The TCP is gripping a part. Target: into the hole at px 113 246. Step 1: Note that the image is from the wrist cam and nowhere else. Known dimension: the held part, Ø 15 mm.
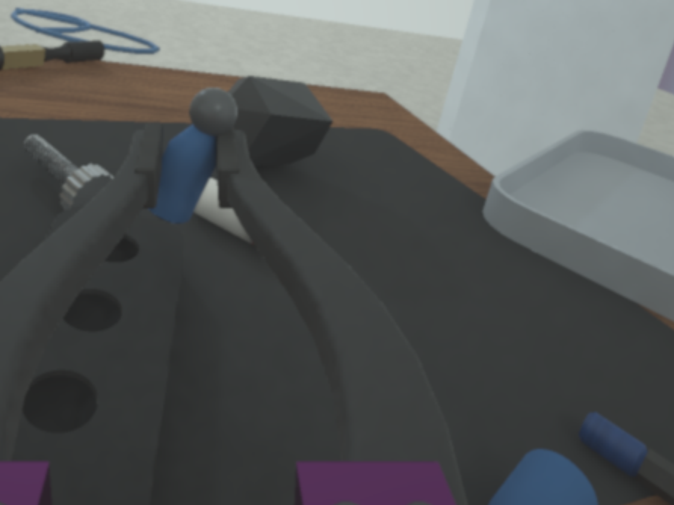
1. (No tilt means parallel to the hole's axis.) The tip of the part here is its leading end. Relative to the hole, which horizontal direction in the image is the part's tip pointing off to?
Left
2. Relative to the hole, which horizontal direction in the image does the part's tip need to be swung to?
Right
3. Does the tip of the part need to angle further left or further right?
Further right
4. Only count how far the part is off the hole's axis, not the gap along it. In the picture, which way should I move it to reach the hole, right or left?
left
